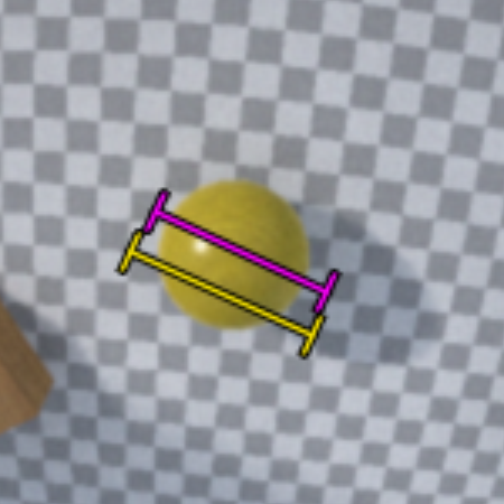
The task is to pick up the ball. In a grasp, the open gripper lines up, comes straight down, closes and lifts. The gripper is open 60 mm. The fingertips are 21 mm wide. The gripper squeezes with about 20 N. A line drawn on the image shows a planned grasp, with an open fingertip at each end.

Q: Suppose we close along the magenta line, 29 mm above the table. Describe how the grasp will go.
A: It's held firmly, and lifts cleanly.
